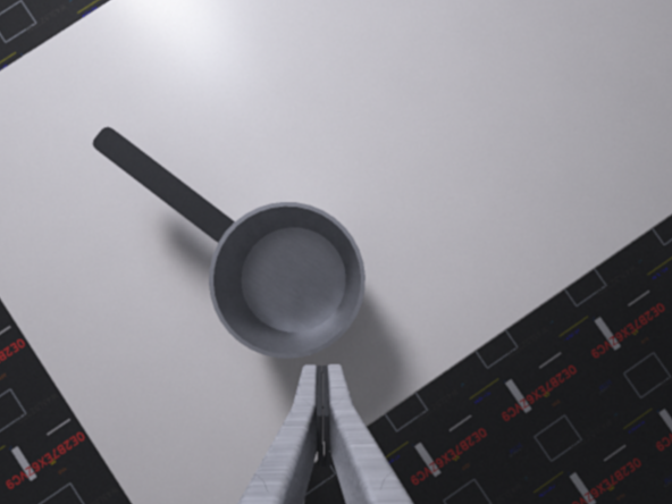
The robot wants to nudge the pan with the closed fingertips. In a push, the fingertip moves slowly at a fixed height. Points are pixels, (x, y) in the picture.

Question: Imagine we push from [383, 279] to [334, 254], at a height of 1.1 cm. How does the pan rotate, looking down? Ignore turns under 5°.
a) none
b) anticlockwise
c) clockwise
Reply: b
